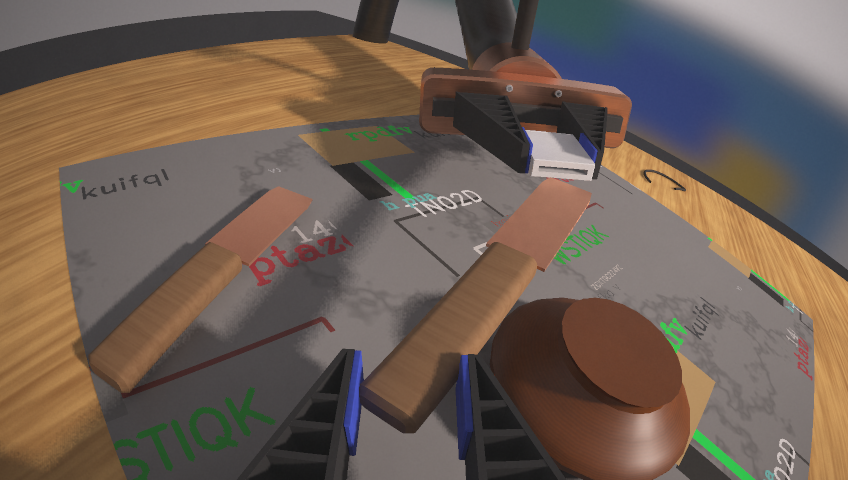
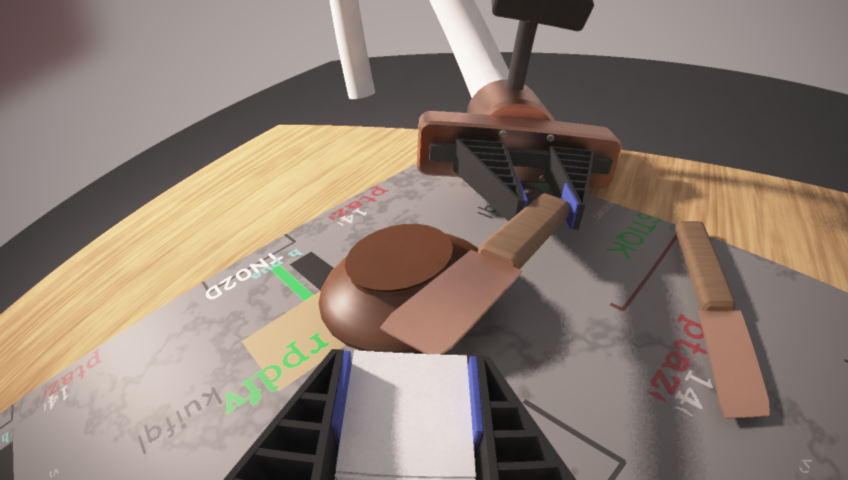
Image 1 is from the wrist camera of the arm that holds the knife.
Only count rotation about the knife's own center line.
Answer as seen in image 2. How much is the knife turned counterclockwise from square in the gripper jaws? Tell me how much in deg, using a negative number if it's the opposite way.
-2

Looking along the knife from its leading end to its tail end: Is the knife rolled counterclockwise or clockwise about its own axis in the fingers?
Clockwise
